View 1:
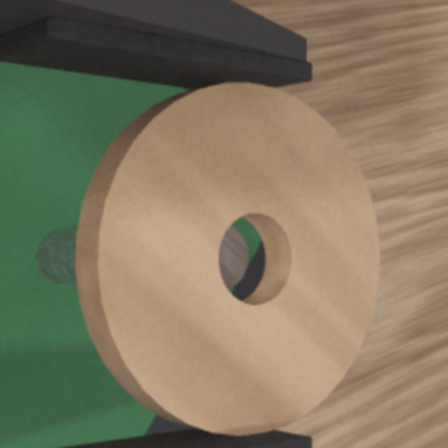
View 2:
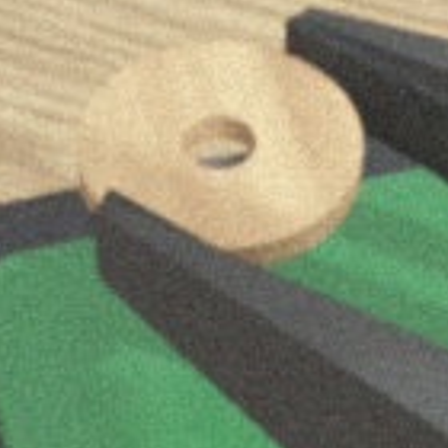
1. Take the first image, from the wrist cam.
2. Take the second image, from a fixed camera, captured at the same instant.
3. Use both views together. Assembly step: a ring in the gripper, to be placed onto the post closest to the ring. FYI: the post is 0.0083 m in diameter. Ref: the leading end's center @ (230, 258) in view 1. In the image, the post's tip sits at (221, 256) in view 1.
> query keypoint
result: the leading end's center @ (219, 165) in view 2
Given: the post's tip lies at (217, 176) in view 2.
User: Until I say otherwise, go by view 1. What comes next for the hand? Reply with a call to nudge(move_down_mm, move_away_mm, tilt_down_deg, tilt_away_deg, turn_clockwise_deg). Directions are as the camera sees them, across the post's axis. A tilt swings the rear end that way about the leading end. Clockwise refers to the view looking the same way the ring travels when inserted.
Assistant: nudge(-0.3, 0.1, 0, 0, 0)
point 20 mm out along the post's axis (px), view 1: (330, 255)
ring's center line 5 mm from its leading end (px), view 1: (256, 259)
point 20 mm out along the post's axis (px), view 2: (217, 80)
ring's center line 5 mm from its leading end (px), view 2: (219, 142)
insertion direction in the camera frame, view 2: [0.07, 0.65, 0.76]
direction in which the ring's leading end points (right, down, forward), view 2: [0.07, 0.65, 0.76]
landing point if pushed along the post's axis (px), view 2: (219, 175)
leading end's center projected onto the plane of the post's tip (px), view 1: (220, 258)
